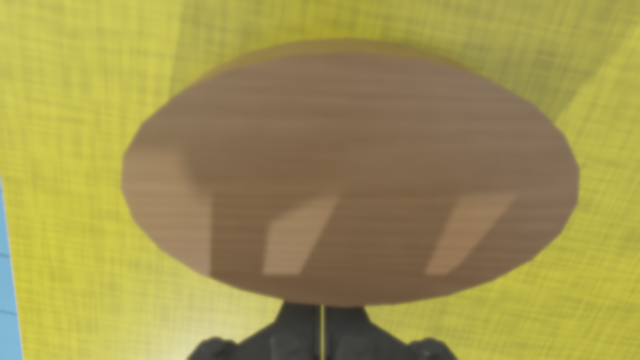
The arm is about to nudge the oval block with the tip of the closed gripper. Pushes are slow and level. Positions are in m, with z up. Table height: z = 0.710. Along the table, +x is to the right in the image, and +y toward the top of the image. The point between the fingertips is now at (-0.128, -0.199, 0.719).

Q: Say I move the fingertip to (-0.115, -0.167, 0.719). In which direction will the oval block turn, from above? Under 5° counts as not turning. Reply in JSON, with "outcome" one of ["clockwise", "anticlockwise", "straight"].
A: {"outcome": "anticlockwise"}
